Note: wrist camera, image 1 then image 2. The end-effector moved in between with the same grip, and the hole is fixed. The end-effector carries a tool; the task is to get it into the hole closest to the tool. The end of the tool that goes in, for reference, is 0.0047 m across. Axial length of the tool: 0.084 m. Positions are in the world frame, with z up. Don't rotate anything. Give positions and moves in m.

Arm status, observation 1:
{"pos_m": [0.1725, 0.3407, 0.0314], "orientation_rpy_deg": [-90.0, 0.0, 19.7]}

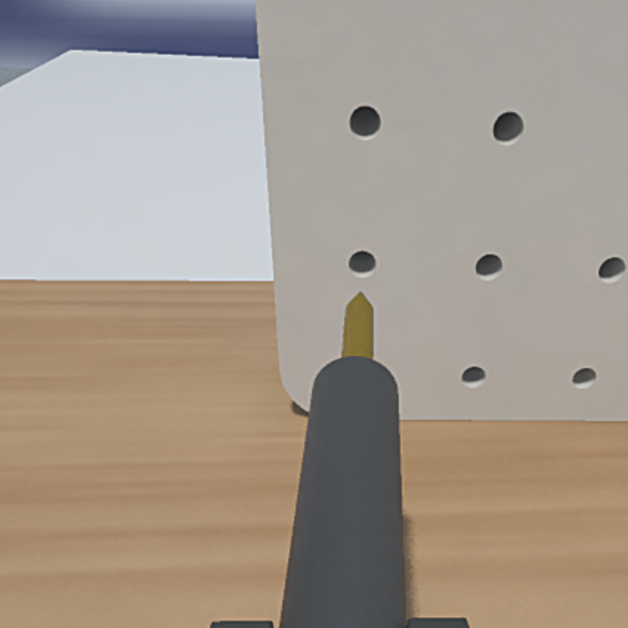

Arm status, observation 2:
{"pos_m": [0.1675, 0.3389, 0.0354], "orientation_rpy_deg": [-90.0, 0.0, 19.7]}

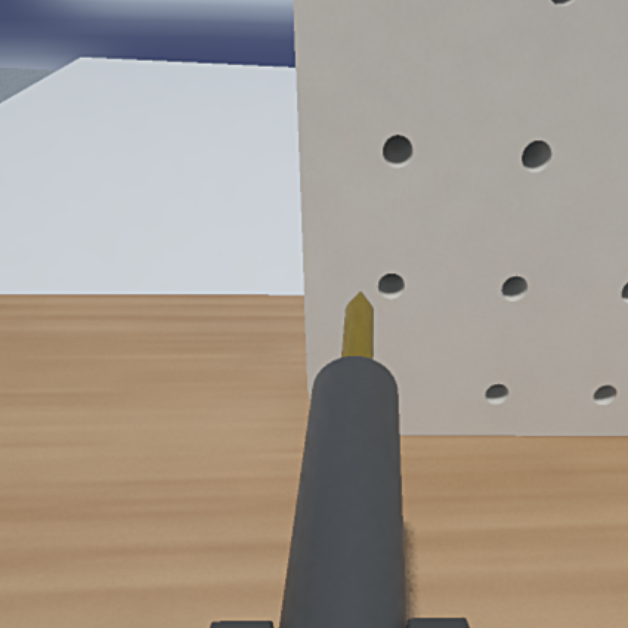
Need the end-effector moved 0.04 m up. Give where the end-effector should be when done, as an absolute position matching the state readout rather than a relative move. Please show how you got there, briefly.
Now at [0.1675, 0.3389, 0.0354]
Move by [0.0000, 0.0000, 0.0400]
x: 0.1675 + 0.0000 = 0.1675
y: 0.3389 + 0.0000 = 0.3389
z: 0.0354 + 0.0400 = 0.0754
Answer: [0.1675, 0.3389, 0.0754]
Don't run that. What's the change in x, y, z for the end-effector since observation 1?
[-0.0050, -0.0018, 0.0040]
